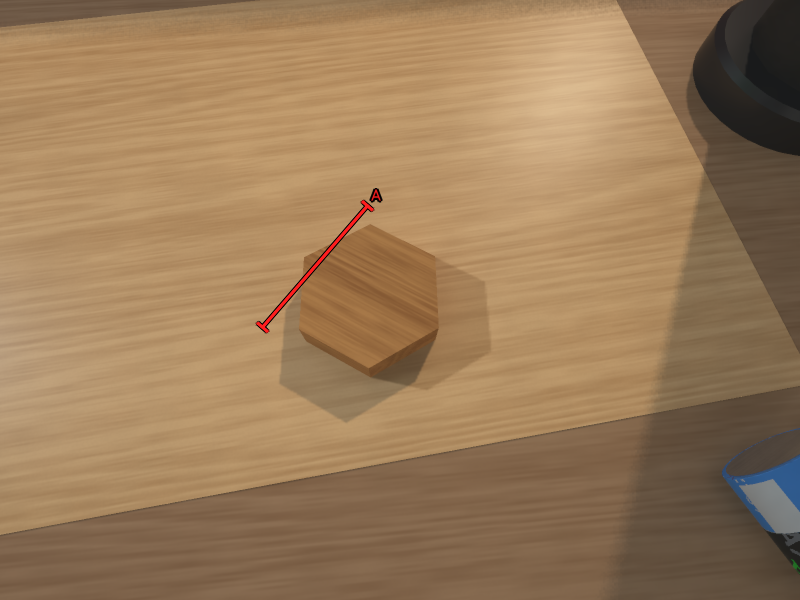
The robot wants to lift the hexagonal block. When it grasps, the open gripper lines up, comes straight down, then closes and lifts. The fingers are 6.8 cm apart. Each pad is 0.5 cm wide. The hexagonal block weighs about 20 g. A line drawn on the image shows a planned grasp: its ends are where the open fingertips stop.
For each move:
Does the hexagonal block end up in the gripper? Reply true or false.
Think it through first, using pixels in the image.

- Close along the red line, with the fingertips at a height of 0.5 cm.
Open fingertips: [262, 327] and [367, 205]
Way in: clear.
The fingers overlap it by 0.9 cm from their tips.
They meet a corner or a slope.
That's too steep for friction to hold.
Answer: false
